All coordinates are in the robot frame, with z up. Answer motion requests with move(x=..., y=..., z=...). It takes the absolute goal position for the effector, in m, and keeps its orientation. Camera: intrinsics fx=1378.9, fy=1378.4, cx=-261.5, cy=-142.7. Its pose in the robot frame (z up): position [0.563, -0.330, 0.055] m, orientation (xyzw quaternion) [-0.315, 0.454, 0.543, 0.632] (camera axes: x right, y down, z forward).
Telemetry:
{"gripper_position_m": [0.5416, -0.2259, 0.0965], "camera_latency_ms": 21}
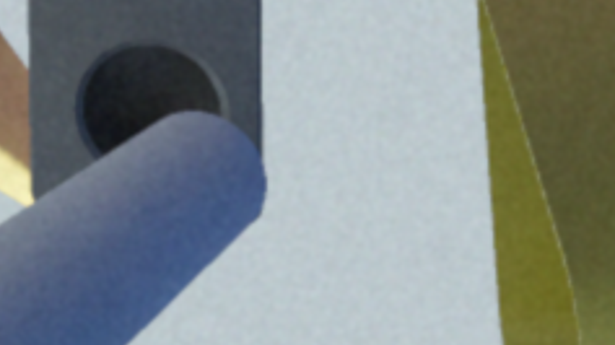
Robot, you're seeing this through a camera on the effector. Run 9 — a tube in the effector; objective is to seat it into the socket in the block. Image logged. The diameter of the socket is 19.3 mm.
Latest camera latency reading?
21 ms
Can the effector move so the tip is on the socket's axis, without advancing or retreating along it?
move(x=0.5455, y=-0.2276, z=0.1024)
